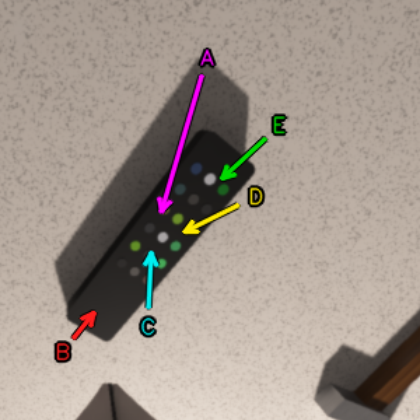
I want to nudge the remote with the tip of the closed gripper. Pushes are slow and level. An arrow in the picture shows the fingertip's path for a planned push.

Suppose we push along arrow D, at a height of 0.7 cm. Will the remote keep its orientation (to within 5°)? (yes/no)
no
